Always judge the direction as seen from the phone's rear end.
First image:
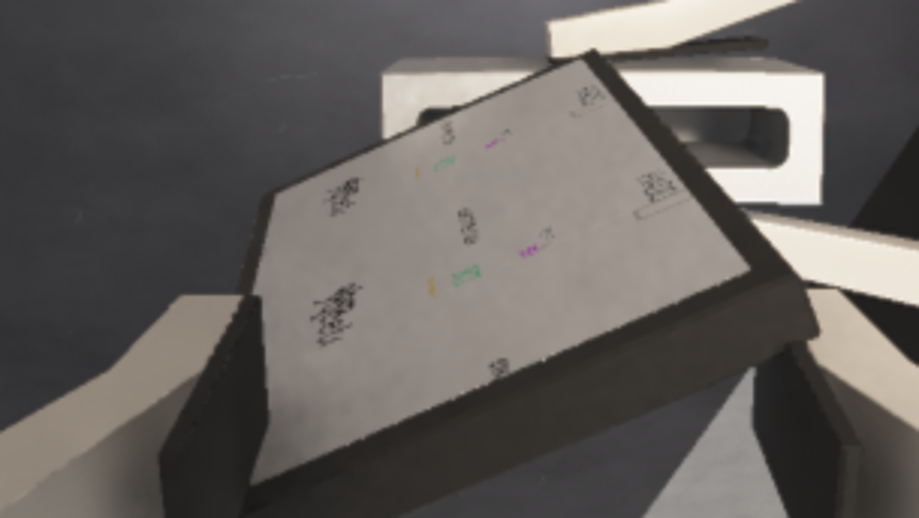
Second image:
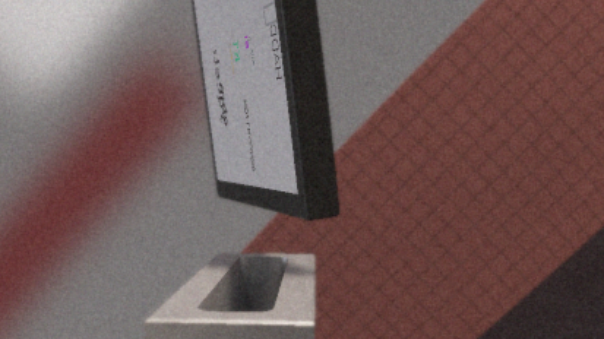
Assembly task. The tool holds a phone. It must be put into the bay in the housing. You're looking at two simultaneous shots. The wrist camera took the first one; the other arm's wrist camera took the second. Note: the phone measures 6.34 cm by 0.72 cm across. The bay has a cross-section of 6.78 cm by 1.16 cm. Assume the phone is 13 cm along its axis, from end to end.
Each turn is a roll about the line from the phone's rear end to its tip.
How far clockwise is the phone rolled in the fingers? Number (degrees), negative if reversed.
-23
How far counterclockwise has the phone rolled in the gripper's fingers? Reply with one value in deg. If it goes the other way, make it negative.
+23
